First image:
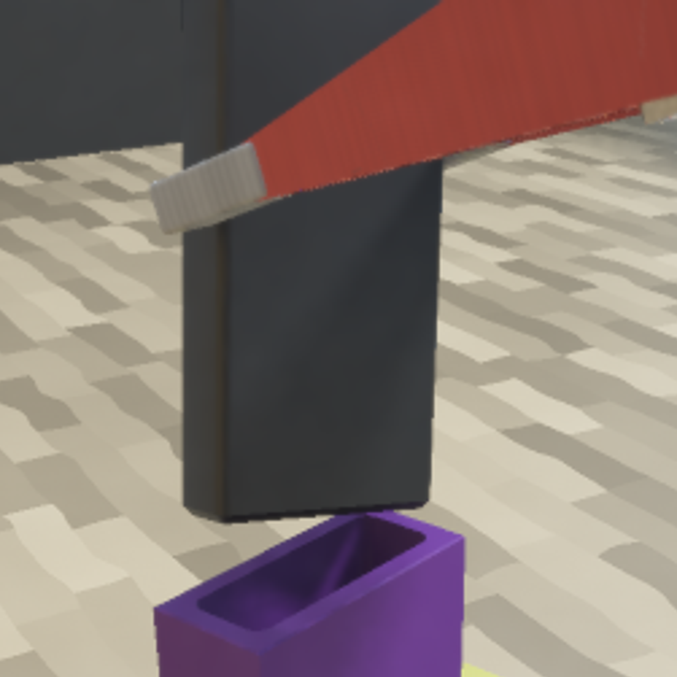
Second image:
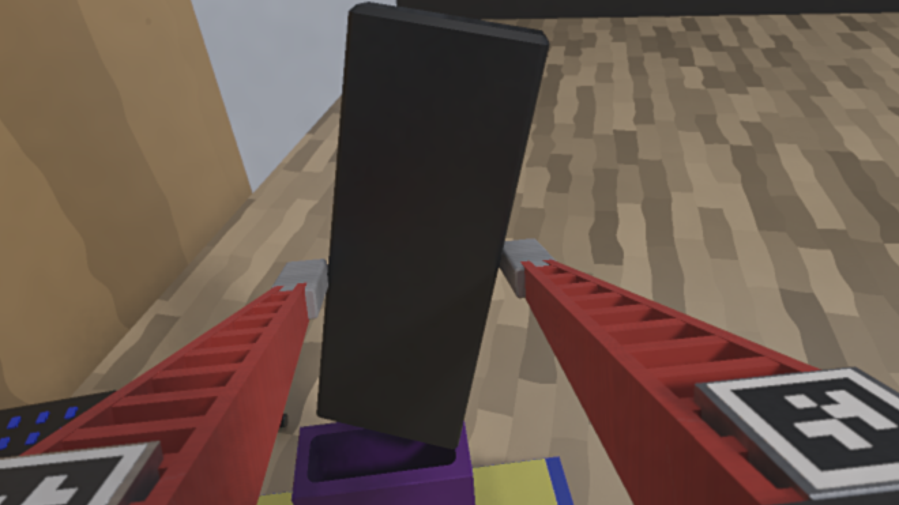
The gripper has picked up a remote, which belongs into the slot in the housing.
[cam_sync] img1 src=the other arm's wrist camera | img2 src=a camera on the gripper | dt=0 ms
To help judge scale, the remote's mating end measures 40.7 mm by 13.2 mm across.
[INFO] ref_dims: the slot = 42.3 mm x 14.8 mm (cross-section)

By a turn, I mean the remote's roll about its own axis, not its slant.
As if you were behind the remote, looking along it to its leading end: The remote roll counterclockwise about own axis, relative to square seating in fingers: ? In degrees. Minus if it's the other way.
-13.6

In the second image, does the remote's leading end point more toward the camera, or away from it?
away

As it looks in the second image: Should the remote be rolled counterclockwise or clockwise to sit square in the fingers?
counterclockwise

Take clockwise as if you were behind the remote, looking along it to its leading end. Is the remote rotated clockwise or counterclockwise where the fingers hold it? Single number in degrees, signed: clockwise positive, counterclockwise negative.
13.6
